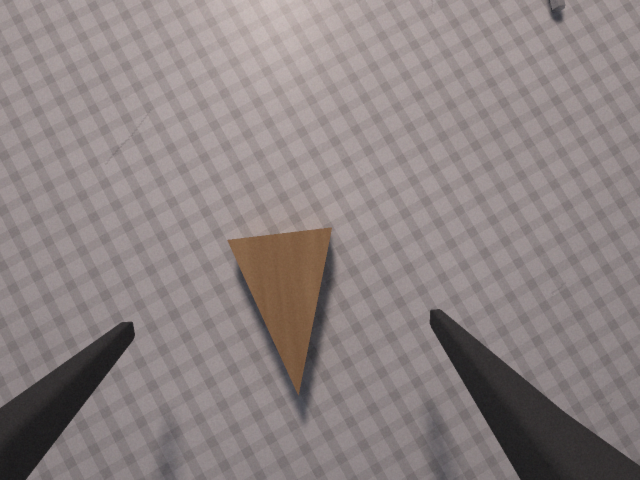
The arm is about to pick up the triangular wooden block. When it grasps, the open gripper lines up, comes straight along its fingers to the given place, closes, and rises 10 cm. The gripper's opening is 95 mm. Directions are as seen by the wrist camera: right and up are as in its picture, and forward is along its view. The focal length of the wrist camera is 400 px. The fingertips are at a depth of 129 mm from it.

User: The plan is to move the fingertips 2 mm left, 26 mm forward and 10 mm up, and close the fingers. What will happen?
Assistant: It's held firmly, and lifts cleanly.
